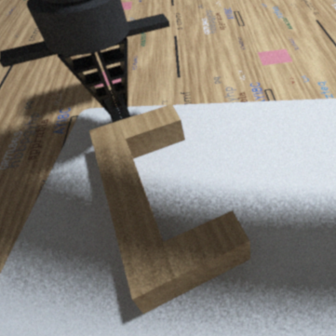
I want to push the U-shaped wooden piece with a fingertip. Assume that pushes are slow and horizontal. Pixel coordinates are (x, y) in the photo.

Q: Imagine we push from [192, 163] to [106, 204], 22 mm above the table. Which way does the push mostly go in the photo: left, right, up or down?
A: left

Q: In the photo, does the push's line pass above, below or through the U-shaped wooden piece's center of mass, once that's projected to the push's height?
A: Through it

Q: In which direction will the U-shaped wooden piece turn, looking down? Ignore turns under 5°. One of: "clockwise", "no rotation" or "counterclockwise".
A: no rotation
